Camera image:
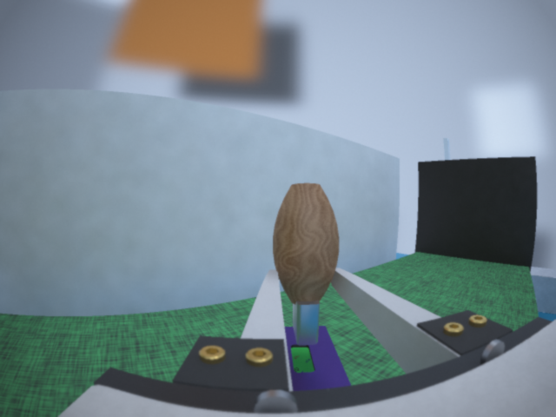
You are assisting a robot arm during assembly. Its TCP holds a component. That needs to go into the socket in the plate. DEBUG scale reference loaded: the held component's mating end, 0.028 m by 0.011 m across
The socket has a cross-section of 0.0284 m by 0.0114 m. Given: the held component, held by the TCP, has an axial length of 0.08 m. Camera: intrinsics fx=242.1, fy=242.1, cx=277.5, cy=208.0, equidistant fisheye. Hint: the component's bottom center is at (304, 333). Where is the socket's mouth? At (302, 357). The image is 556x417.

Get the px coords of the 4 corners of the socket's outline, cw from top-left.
(290, 344), (308, 344), (315, 371), (294, 372)
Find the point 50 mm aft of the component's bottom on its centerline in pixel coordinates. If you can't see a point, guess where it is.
(305, 244)
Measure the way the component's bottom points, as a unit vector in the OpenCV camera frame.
[0.00, 1.00, -0.04]
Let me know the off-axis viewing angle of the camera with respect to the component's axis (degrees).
62.9 degrees
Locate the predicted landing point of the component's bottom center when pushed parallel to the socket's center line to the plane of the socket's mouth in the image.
(302, 357)
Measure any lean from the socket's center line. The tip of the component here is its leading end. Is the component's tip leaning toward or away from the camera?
It's leaning toward the camera.
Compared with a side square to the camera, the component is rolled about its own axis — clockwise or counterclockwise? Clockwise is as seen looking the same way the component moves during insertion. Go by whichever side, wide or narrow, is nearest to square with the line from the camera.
Counterclockwise
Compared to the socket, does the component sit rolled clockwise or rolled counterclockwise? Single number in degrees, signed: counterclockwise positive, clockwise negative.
0.0
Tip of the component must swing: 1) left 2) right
1
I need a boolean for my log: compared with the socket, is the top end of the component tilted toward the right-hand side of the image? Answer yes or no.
no
